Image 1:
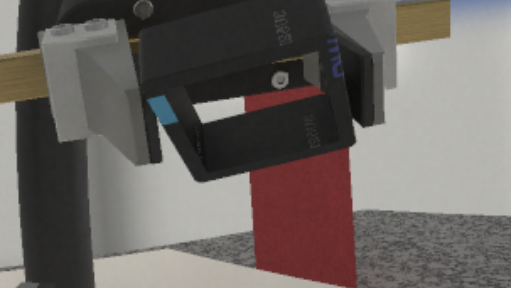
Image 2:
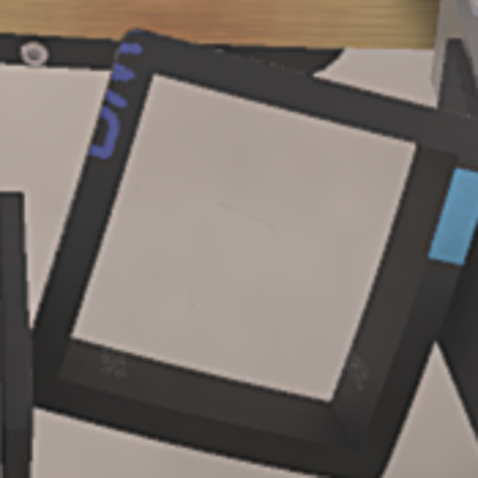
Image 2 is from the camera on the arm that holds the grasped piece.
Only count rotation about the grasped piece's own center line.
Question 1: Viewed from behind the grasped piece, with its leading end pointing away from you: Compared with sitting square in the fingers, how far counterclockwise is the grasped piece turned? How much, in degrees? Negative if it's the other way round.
-17
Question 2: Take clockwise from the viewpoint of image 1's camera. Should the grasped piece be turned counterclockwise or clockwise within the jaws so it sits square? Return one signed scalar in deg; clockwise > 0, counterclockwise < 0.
17
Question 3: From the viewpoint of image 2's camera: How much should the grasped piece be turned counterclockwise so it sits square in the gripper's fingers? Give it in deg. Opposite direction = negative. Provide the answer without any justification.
17
